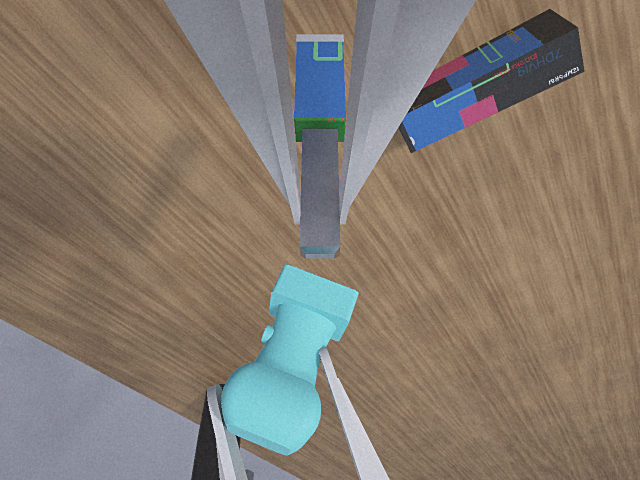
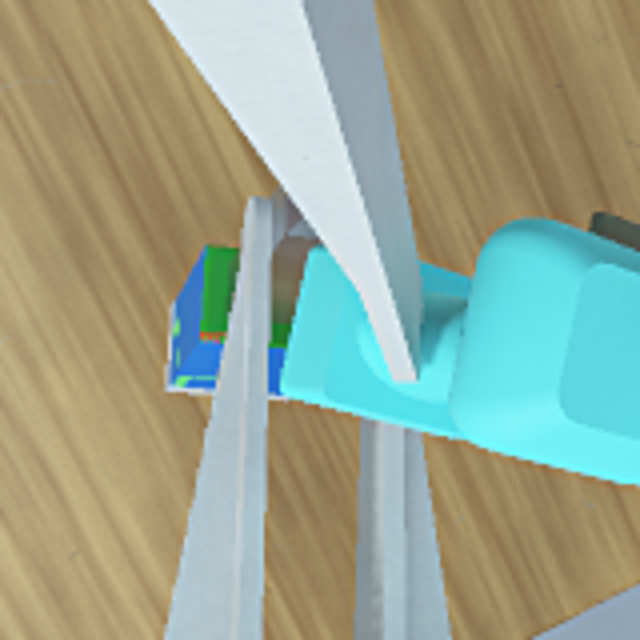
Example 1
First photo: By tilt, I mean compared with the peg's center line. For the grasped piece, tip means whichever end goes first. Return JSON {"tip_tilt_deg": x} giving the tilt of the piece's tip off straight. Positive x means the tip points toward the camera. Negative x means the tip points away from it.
{"tip_tilt_deg": -10}
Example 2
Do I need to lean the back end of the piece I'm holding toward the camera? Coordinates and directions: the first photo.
No.
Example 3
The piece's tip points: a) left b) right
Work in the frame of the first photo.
b
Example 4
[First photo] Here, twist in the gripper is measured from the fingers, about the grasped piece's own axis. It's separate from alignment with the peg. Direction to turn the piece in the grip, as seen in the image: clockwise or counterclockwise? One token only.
counterclockwise
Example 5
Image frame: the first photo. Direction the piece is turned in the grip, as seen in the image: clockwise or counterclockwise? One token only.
clockwise
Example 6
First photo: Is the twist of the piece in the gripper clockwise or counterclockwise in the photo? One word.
clockwise
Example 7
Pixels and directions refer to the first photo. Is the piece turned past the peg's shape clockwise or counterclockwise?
clockwise
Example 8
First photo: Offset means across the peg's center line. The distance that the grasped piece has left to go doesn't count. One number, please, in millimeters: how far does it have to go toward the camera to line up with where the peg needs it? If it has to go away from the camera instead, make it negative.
-19 mm
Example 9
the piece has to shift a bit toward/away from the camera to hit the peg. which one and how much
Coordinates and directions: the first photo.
away, 19 mm
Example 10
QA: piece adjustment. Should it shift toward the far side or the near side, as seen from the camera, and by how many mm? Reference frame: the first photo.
Far side, 19 mm
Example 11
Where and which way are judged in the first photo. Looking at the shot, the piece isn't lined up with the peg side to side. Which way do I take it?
Right
